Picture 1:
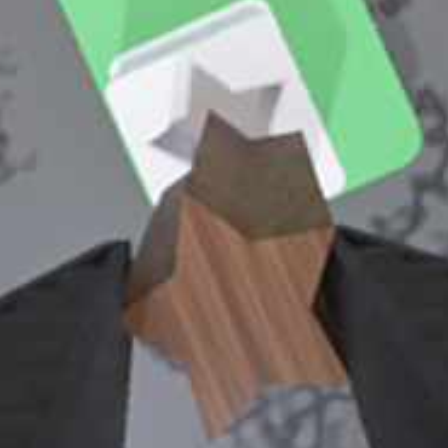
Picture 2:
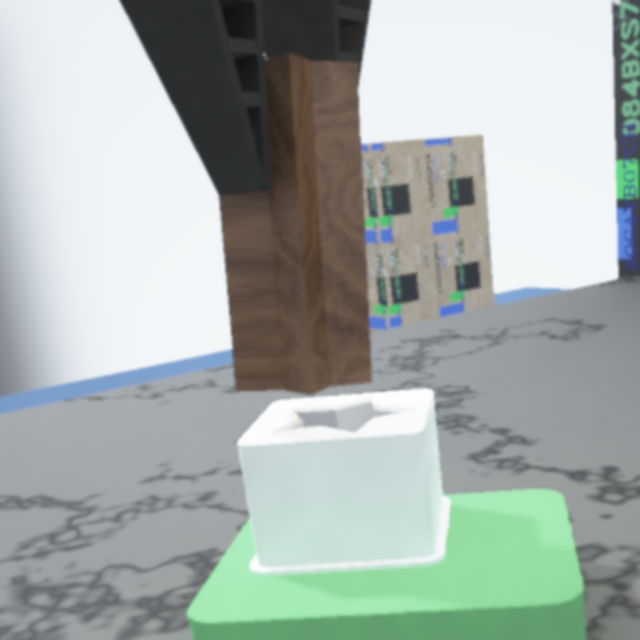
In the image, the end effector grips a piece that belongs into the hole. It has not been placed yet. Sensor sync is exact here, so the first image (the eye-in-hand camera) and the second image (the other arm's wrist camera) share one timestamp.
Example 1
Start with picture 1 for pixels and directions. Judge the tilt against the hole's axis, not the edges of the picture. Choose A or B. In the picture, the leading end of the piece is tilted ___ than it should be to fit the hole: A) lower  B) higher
A

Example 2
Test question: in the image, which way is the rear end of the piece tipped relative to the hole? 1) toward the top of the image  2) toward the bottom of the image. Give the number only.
1

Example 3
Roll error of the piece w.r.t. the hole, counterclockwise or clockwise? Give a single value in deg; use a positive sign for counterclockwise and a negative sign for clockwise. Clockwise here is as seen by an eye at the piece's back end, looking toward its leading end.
0

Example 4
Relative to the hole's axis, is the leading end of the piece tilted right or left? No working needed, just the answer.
Right

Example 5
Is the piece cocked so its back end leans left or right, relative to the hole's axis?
Left

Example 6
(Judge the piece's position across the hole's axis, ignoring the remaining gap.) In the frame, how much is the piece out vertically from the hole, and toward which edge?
9 mm, toward the bottom edge

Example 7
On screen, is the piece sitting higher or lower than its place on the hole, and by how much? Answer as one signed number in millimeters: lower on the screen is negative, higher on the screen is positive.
-9 mm

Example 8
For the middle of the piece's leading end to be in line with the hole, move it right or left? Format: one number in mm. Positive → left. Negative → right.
3

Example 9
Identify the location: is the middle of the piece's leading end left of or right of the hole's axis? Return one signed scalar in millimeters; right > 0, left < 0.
3

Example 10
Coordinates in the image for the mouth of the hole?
[225, 136]

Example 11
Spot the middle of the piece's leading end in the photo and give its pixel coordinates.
[242, 183]

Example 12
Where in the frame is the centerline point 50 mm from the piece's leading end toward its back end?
[239, 254]

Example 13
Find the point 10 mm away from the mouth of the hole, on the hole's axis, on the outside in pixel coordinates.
[227, 146]

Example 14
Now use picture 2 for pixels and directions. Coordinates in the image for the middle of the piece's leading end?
[302, 383]

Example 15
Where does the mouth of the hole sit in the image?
[341, 414]

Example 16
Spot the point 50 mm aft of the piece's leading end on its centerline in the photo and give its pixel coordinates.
[288, 181]

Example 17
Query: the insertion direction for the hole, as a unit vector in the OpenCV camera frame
[0.09, 0.93, 0.34]

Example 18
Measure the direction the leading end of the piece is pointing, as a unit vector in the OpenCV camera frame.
[0.03, 0.95, 0.30]

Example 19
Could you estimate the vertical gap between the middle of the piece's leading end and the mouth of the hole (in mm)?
9 mm

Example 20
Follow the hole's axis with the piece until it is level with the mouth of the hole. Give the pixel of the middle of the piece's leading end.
[307, 416]

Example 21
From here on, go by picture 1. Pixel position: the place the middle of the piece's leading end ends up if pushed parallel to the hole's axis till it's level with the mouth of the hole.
[239, 172]

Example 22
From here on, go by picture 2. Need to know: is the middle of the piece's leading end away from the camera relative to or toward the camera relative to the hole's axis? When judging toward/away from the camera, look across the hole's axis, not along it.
Away

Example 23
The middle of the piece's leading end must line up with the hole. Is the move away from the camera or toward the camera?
Toward
